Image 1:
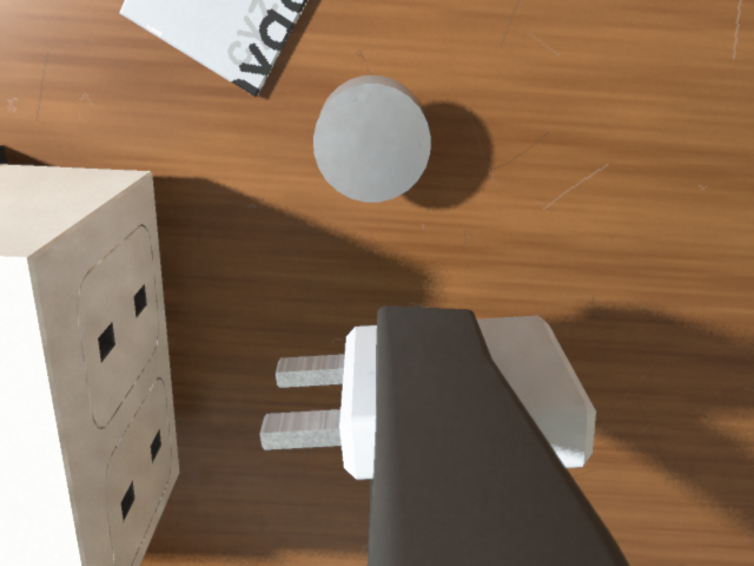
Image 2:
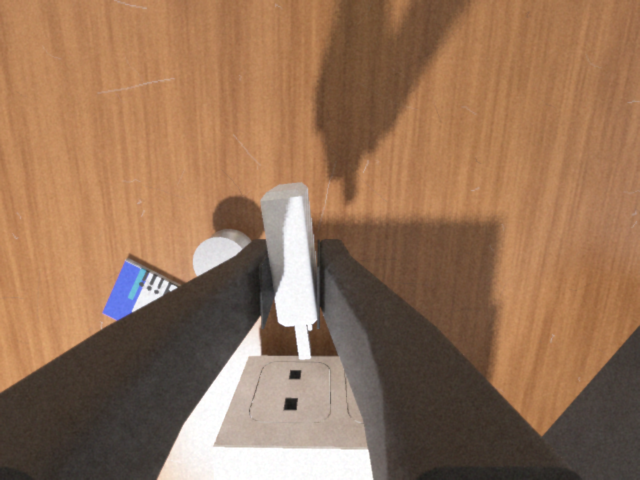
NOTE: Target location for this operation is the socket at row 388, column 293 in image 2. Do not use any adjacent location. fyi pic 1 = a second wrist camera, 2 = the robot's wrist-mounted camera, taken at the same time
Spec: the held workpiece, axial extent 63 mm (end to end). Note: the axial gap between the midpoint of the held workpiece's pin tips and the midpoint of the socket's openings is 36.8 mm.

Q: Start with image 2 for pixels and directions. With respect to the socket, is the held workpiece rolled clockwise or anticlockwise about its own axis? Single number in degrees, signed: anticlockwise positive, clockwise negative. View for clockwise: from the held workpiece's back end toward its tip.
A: 1
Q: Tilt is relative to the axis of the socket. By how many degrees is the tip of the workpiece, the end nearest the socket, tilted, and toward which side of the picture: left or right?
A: 6° to the right
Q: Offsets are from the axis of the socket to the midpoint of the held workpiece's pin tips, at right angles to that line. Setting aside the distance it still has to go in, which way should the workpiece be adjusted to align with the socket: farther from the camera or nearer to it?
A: Farther
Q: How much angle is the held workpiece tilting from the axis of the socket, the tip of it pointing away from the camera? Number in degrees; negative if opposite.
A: -1
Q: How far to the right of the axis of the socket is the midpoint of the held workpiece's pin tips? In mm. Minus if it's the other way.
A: 6.4
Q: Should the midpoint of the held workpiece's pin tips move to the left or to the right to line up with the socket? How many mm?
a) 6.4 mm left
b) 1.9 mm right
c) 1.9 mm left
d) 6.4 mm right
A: a
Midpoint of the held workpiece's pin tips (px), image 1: (271, 400)
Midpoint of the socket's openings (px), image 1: (124, 319)
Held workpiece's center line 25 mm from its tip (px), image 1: (388, 393)
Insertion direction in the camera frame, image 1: [-1.00, -0.04, -0.02]
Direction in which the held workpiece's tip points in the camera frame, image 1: [-1.00, 0.06, 0.02]
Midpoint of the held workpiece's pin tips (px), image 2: (306, 340)
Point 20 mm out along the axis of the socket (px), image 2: (292, 351)
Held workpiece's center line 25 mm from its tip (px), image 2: (299, 283)
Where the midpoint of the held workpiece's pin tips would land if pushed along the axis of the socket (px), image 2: (307, 416)
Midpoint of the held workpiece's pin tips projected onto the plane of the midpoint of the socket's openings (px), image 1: (96, 393)
